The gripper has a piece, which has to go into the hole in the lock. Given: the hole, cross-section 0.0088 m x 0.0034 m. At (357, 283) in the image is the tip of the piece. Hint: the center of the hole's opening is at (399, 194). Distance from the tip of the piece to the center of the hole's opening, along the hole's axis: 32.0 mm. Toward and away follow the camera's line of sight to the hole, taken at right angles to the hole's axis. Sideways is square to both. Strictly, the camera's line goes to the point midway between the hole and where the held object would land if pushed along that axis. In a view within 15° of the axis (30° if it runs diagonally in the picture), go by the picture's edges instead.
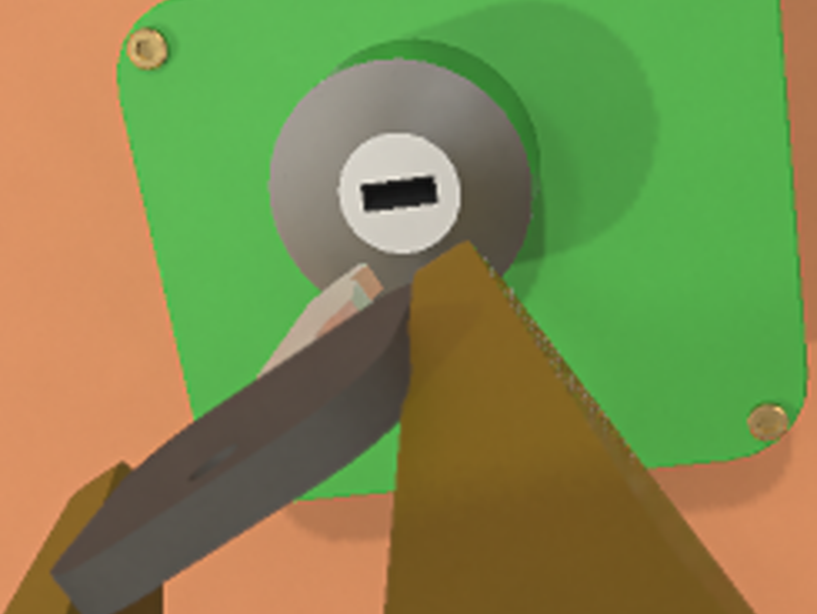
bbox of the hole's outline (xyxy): [359, 174, 439, 213]
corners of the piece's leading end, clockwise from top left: (339, 278), (359, 264), (376, 287), (356, 301)
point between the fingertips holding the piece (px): (279, 384)
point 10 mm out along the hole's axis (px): (386, 216)
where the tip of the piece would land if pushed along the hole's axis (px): (404, 199)
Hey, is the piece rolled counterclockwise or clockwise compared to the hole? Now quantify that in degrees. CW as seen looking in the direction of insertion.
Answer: 26° counterclockwise
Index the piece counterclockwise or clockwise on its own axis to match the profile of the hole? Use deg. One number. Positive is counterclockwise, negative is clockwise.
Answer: -26
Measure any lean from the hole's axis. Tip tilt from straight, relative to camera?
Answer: 4° away from the camera.
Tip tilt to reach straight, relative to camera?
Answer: 4° toward the camera.
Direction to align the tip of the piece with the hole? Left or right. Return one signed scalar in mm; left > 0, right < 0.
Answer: 0.8
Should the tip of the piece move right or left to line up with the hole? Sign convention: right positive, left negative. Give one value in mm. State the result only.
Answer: -0.8
